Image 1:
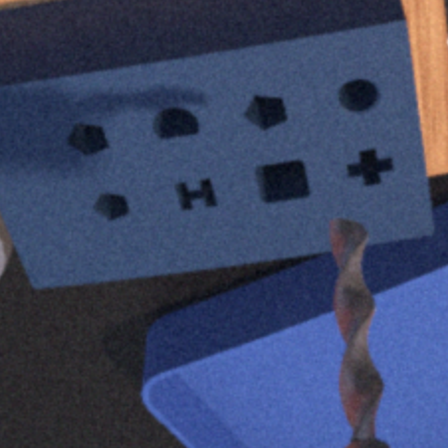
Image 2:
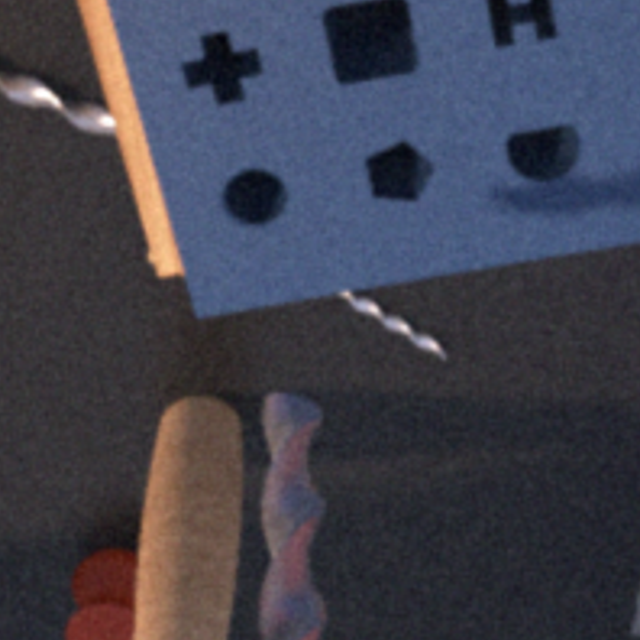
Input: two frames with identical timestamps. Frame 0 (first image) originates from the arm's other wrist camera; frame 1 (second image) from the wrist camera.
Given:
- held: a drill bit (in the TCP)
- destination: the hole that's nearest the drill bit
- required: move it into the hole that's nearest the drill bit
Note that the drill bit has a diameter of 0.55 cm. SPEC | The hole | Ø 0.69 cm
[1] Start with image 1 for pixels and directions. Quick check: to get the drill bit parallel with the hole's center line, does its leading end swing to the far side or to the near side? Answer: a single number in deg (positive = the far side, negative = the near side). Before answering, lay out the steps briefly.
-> If it were straight, the drill bit would be seen about 43° from end-on
It's seen about 42° from end-on
Its rear end leans 43 - 42 = 1° to the near side, so its leading end points to the far side
Answer: -1
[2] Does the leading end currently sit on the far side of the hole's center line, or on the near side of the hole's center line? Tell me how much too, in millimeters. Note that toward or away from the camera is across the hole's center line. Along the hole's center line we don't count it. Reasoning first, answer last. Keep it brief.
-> Image 1: leading end at (348, 226), hole at (358, 96)
Image 2: leading end at (293, 406), hole at (255, 199)
Let g be the gap along the axis, d the offset away from image 1's camera, and s the offset to the right in image 1
s ≈ -4.2 mm
In image 1 it looks 18.0 mm out along the axis: 0.58 g + 0.81 d + 0.02 s = 18.0
In image 2 it looks 18.8 mm out along the axis: 0.47 g - 0.85 d + 0.23 s = 18.8
Solving: g = 35.9 mm, d = -3.4 mm
Answer: Near side, 3.4 mm
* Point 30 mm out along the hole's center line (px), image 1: (375, 212)
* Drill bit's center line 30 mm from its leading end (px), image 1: (361, 389)
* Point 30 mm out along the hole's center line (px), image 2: (244, 348)
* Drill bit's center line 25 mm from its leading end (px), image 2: (293, 582)
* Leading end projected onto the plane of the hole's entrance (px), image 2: (299, 220)
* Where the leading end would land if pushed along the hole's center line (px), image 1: (331, 84)
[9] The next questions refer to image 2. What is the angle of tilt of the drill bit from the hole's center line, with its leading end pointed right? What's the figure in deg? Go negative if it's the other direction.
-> -1
